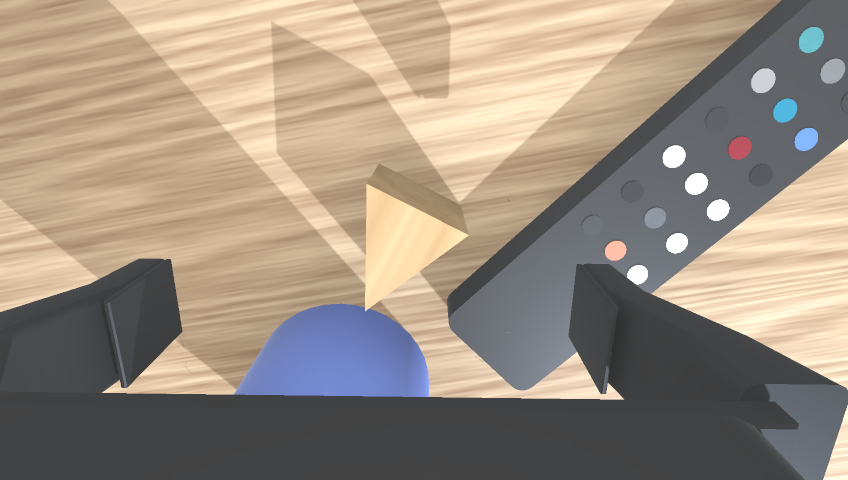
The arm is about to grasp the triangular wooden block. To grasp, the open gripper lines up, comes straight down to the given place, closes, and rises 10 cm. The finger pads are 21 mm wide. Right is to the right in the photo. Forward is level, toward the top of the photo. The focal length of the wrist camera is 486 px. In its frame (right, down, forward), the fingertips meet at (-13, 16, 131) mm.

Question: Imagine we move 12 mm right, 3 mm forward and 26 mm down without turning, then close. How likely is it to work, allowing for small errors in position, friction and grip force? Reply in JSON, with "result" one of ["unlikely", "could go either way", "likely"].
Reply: {"result": "likely"}
